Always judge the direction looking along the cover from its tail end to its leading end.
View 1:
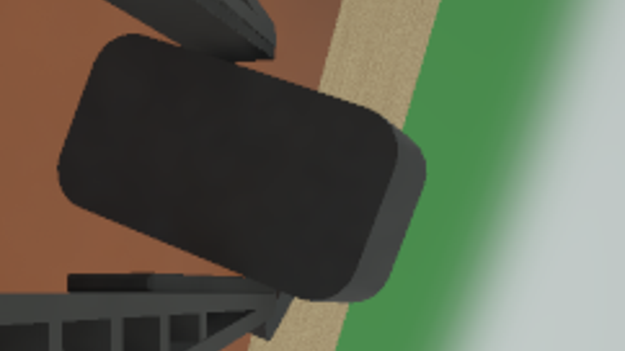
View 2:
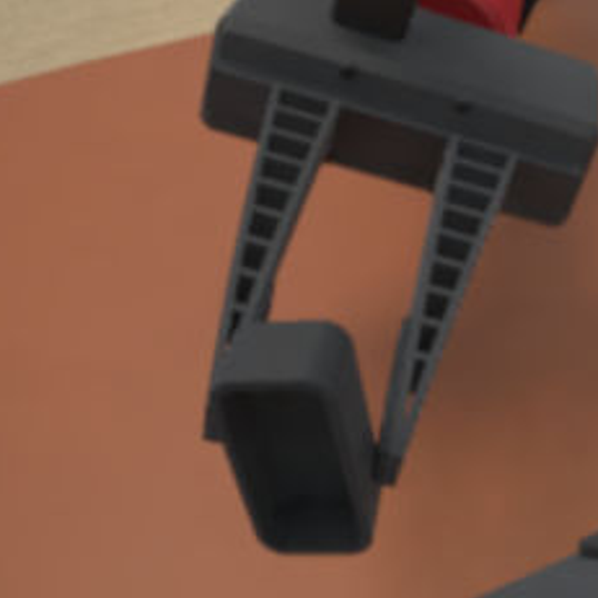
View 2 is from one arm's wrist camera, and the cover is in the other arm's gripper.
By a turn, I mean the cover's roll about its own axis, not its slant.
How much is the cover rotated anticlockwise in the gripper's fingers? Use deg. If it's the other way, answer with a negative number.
-21
